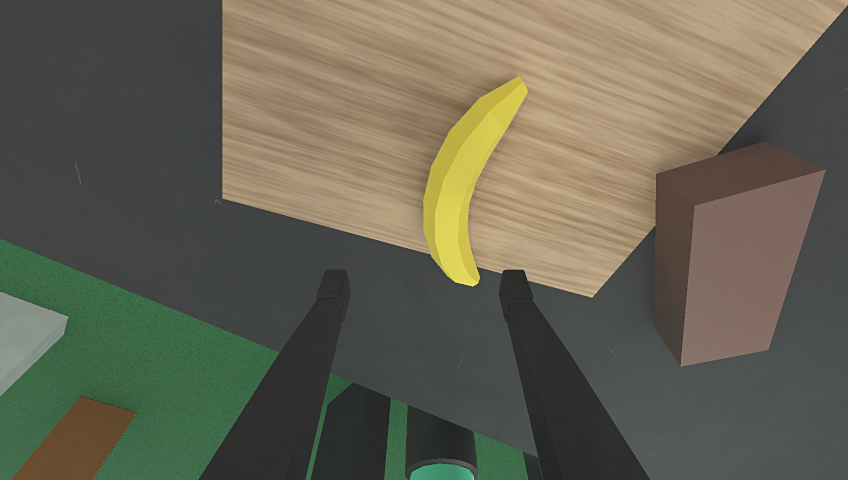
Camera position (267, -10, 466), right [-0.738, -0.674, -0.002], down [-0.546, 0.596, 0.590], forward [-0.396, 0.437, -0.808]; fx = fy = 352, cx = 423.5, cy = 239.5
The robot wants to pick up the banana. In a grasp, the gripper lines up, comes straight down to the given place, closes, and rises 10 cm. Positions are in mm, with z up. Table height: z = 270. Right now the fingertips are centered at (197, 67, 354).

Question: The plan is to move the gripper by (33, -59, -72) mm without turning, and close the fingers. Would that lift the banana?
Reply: No

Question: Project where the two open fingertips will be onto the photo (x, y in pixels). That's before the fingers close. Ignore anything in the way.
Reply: (390, 80) and (525, 80)

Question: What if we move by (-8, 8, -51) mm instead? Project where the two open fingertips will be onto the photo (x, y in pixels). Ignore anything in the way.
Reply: (367, 234) and (482, 234)

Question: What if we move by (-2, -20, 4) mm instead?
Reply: (381, 264) and (544, 264)
